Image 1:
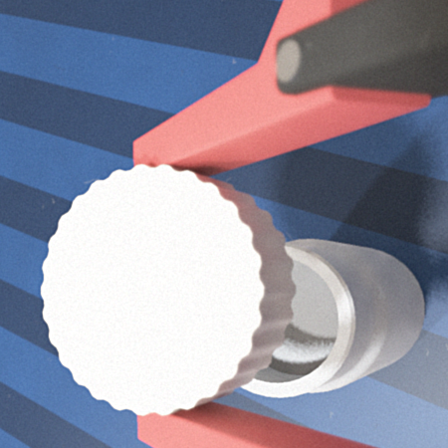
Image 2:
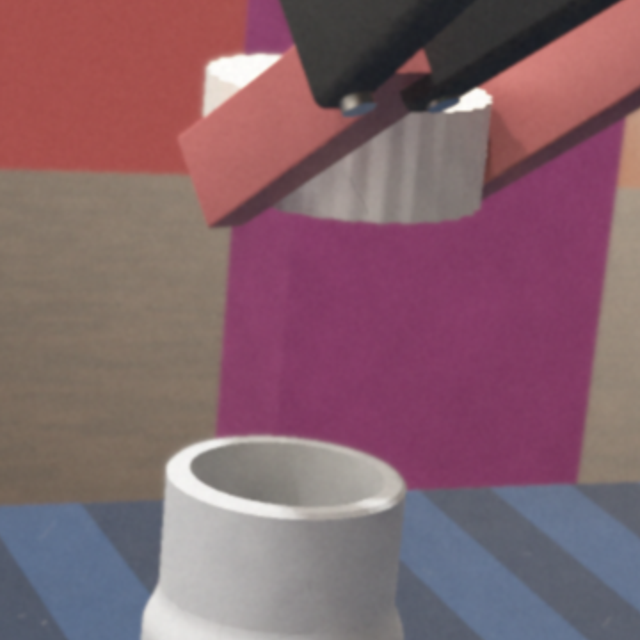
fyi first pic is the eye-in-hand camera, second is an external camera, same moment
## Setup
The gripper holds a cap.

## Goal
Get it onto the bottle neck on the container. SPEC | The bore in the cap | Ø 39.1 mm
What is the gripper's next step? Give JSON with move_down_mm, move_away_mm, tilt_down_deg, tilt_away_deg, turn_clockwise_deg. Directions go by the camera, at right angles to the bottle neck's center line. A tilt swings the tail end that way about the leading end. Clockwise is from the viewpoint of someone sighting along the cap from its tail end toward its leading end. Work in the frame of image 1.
{"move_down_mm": 7.8, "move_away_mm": -1.5, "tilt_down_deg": 0, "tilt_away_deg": 0, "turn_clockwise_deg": 0}
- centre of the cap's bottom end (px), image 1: (182, 289)
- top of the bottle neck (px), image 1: (272, 320)
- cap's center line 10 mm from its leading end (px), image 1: (157, 290)
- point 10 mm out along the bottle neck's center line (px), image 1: (257, 322)
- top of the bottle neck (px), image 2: (288, 473)
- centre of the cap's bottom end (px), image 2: (341, 189)
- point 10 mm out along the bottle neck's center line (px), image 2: (293, 412)
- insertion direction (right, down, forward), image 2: [-0.13, 0.93, 0.34]
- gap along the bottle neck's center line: 44.1 mm
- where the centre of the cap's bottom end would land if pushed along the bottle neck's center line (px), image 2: (316, 462)
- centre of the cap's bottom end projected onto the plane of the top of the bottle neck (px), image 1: (263, 288)
